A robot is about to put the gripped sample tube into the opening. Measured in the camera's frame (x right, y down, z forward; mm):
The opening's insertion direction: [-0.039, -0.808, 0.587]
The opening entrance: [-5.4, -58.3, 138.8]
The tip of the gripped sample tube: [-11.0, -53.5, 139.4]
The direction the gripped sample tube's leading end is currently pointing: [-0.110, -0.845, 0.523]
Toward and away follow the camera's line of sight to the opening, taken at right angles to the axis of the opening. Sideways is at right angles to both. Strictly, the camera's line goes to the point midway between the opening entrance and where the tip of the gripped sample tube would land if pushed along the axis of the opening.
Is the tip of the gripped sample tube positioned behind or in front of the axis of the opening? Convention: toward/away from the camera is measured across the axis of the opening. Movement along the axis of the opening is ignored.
behind
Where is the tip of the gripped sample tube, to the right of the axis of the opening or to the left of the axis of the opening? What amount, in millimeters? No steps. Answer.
left, 5.6 mm
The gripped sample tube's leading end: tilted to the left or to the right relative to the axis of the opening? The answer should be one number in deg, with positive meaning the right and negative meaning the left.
-4
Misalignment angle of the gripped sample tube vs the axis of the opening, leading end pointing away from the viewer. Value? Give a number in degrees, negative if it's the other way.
-4
